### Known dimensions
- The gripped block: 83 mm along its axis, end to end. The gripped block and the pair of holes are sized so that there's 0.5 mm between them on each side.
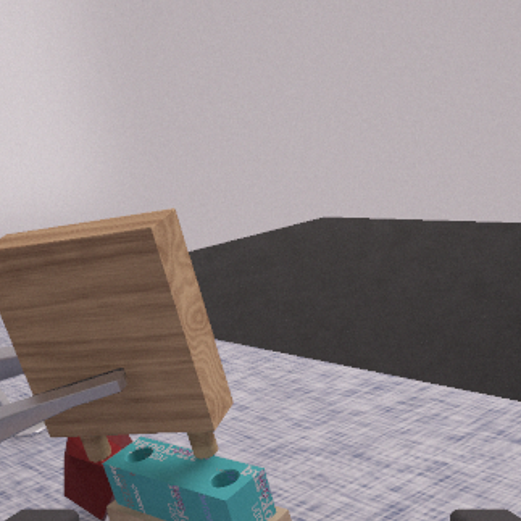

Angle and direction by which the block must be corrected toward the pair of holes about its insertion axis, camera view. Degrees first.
21° clockwise

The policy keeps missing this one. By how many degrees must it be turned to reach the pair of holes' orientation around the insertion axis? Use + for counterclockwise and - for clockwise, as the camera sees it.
-21°

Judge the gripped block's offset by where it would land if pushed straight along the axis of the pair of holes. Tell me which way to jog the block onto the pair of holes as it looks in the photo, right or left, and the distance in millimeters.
Right, 7.6 millimeters

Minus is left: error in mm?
-7.6 mm

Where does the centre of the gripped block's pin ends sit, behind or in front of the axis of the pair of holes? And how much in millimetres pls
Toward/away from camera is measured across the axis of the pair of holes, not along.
Behind, 10.6 mm

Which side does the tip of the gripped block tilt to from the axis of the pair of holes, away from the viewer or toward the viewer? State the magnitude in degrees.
0 deg

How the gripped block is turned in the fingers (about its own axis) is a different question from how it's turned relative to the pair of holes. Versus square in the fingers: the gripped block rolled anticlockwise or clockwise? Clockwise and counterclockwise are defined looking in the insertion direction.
Clockwise

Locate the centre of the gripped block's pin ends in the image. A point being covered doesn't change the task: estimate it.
(152, 454)

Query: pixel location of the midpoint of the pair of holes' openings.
(179, 465)

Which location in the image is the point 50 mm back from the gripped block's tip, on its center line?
(106, 325)

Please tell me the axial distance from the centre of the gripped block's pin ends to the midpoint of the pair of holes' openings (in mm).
1.8 mm

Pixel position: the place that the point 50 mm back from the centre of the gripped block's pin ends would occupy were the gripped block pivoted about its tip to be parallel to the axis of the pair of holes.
(108, 324)

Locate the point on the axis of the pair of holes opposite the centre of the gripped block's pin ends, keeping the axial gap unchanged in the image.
(178, 461)

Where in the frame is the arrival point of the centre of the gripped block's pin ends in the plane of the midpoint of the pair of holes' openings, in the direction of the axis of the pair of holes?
(153, 458)
